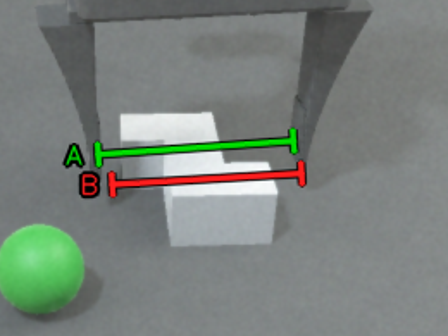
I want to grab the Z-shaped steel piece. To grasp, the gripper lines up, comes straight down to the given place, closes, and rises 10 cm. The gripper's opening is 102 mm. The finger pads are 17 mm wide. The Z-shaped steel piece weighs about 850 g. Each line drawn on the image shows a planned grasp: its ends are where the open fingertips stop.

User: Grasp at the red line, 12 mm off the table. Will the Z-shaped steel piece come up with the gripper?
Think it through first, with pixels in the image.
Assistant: Open fingertips: (112, 184) and (301, 173)
Way in: clear.
The fingers overlap it by 18 mm from their tips.
Width at the pads: 28 mm
Once gripped, the pads press on it head-on.
Weight: about 850 g
Center of mass: (192, 176), 1 mm horizontally from the middle of where it's gripped
The pads can hold that.
Answer: Yes.
